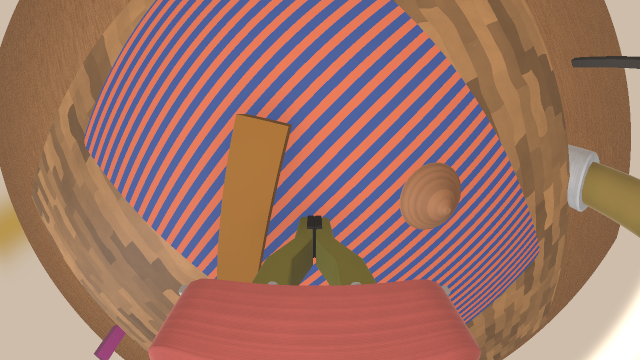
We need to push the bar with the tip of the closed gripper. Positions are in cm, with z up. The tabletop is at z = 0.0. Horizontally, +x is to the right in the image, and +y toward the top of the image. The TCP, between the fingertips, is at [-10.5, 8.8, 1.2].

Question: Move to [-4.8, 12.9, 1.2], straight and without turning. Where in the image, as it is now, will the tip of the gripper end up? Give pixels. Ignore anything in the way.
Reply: [394, 177]

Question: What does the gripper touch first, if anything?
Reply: Nothing
